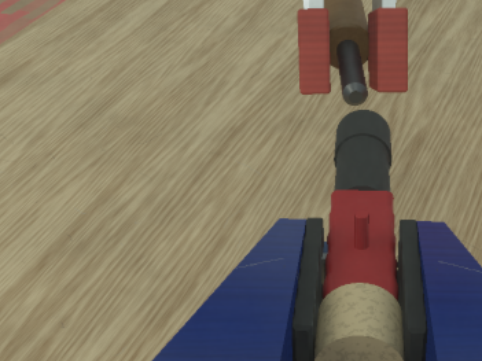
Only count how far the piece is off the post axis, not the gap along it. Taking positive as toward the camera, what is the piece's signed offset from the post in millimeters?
+4.4 mm

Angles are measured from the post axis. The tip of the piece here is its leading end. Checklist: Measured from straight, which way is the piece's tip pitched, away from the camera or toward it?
The tip is pitched 6° away from the camera.

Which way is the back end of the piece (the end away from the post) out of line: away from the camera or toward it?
Toward it

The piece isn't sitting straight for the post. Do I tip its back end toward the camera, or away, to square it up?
Away

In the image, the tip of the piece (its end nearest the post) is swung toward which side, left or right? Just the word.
right

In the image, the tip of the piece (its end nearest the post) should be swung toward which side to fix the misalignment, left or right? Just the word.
left
